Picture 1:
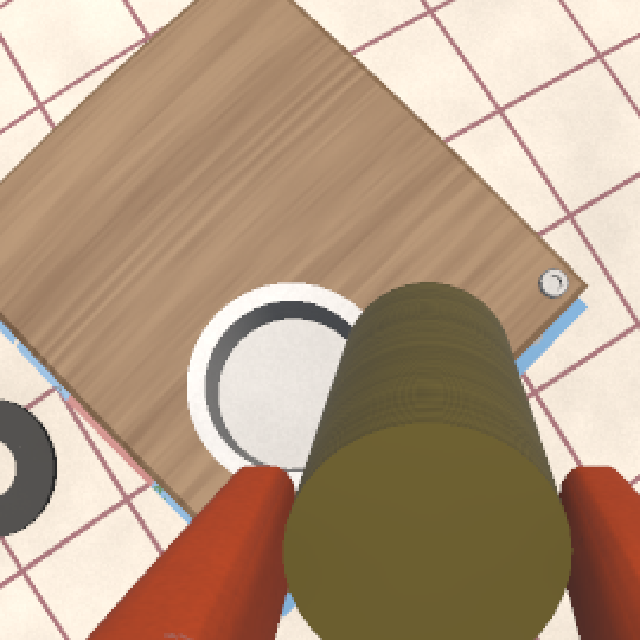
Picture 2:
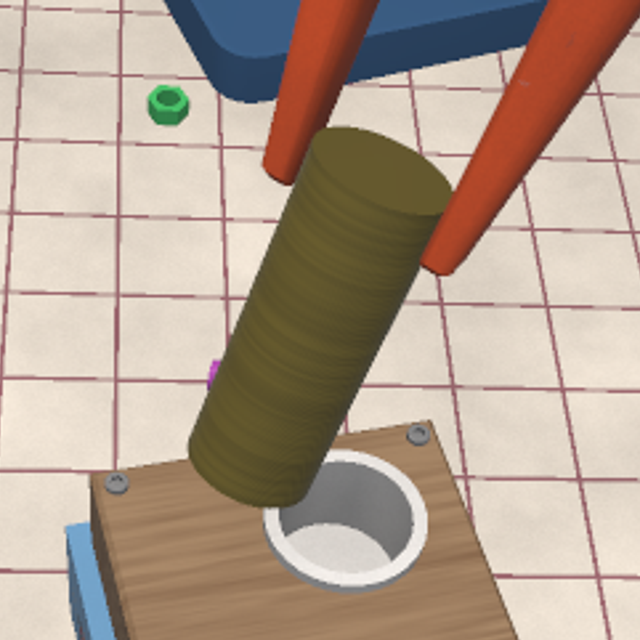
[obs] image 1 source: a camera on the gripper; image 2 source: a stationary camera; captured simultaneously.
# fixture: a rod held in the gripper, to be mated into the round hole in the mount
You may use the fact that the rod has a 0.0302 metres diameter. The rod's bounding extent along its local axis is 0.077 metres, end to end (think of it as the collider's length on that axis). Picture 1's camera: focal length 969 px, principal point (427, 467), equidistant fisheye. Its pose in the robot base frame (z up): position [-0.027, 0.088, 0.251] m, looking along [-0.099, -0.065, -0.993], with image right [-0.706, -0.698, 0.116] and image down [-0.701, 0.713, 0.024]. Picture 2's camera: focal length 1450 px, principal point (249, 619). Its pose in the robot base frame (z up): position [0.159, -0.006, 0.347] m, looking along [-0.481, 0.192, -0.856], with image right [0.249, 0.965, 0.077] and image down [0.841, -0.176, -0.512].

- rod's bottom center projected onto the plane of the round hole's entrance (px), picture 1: (424, 367)
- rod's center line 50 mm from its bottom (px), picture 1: (427, 465)
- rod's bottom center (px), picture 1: (427, 365)
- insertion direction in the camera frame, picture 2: [-0.08, 0.51, 0.86]
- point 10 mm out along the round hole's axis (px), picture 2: (352, 490)
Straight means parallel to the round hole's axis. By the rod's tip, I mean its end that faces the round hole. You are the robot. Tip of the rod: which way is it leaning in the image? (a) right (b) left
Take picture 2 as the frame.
b
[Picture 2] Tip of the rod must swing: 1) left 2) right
2
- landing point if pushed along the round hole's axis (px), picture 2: (247, 477)
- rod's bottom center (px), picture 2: (249, 463)
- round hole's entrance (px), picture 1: (290, 386)
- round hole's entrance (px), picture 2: (346, 515)
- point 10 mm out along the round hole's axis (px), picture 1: (288, 382)
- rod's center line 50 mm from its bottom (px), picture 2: (331, 285)
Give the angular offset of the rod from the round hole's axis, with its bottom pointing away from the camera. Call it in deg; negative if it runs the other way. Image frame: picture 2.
-16
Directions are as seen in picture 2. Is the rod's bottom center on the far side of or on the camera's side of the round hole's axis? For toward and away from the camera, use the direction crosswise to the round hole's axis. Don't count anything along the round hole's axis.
far side
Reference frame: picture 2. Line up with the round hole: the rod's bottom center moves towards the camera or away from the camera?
towards
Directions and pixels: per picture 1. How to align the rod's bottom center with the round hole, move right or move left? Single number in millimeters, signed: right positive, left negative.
-24.5
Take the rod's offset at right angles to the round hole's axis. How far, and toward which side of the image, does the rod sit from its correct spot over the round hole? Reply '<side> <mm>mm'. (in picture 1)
right 24.5mm
